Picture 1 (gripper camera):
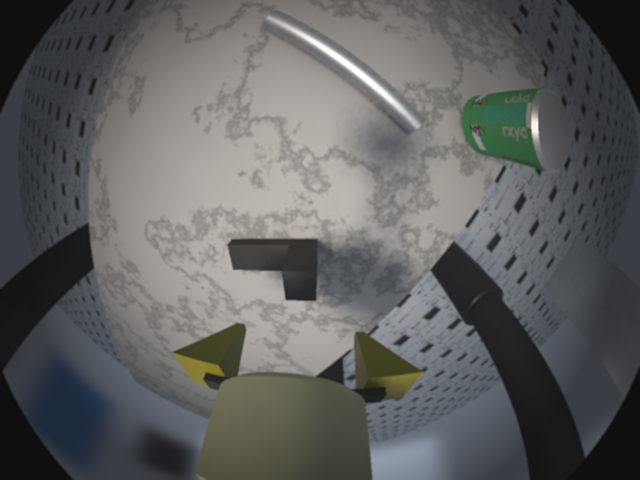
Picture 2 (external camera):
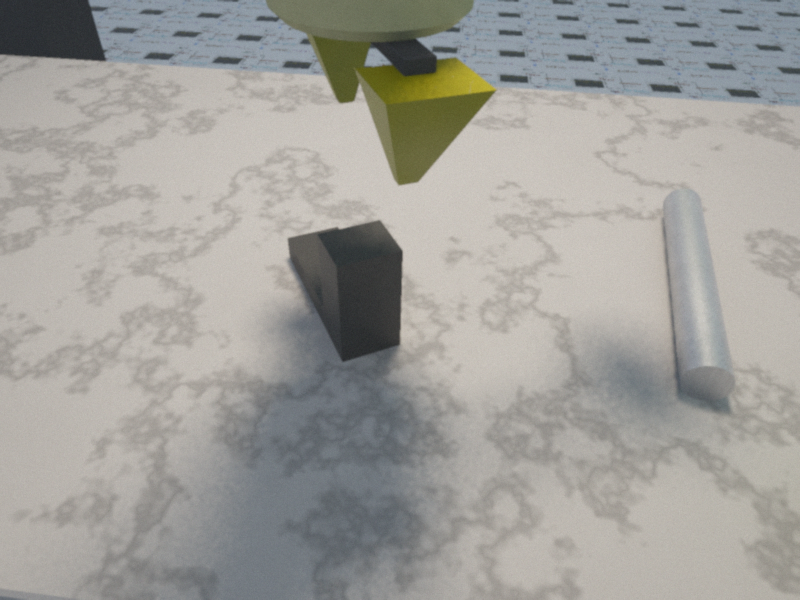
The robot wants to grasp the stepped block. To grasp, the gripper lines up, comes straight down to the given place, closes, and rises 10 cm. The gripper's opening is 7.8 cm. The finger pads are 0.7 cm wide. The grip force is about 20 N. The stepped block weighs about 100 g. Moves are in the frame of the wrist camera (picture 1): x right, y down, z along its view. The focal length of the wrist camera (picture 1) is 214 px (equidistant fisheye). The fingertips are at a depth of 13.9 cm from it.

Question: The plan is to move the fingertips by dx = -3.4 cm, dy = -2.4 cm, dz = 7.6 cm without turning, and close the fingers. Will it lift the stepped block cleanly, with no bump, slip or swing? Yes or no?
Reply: No

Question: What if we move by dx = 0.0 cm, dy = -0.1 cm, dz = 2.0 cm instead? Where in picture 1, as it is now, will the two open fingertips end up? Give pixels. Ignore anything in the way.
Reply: [253, 316] and [350, 322]

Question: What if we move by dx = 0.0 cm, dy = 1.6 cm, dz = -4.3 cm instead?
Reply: [225, 377] and [364, 389]

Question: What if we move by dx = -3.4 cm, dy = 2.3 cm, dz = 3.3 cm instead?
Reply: [225, 332] and [308, 342]

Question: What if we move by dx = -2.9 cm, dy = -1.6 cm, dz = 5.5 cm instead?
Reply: [235, 288] and [315, 294]

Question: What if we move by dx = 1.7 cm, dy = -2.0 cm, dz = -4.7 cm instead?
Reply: [243, 328] and [404, 334]

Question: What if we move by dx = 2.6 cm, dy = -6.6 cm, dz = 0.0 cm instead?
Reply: [278, 235] and [394, 241]

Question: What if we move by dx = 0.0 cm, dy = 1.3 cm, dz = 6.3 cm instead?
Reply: [266, 314] and [344, 319]

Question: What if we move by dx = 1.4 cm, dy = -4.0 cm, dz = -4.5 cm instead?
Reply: [235, 288] and [399, 295]
